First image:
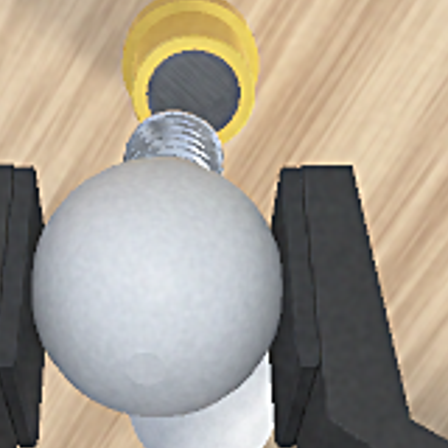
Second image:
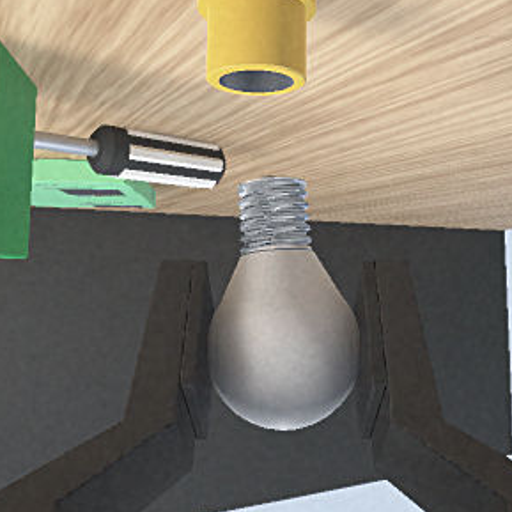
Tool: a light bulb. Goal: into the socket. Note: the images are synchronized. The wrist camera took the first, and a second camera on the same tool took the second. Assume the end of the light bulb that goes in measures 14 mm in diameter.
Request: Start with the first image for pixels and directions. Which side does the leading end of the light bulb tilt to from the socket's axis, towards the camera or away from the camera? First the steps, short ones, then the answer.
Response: If it were straight, the light bulb would be seen about 23° from end-on
It's seen about 29° from end-on
Its rear end leans 29 - 23 = 6° away from the camera, so its leading end points towards the camera
Answer: Towards
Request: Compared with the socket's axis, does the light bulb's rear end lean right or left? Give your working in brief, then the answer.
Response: Leading end at (174, 152)
30 mm back along its center line: (157, 278)
If it were straight, that would be at (178, 255)
The difference has a component of 22.9 px left
At about 8.86 px/mm, that's 22.9 / 8.86 = 2.6 mm
Its rear end leans asin(2.6 / 30) = 5° that way, so its leading end points right
Answer: Left
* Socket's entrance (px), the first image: (193, 94)
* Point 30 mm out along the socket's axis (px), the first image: (200, 169)
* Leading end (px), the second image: (272, 183)
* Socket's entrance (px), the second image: (256, 82)
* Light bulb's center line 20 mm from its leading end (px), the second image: (279, 287)
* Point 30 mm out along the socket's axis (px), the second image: (255, 231)
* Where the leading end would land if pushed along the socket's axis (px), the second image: (272, 80)
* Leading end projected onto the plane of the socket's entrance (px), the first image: (173, 102)
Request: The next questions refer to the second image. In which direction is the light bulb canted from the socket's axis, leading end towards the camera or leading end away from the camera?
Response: Away
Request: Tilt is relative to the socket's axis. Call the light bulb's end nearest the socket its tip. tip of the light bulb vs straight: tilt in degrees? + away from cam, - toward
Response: +6°
